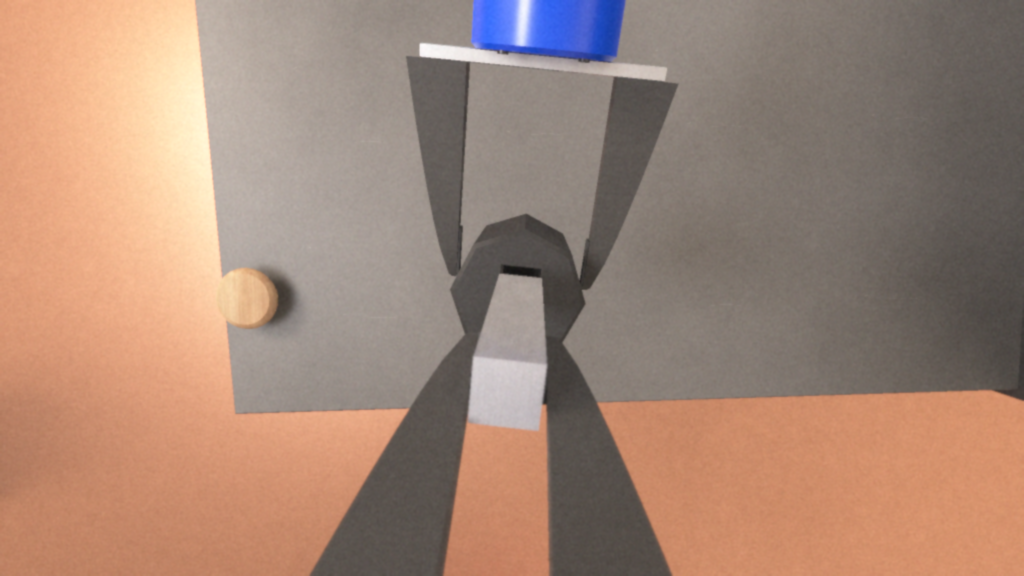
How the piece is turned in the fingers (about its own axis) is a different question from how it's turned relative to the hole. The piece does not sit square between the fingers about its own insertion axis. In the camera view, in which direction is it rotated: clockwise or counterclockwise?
Clockwise
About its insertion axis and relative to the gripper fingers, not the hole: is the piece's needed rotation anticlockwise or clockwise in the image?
anticlockwise
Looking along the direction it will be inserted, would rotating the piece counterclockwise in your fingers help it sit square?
Yes
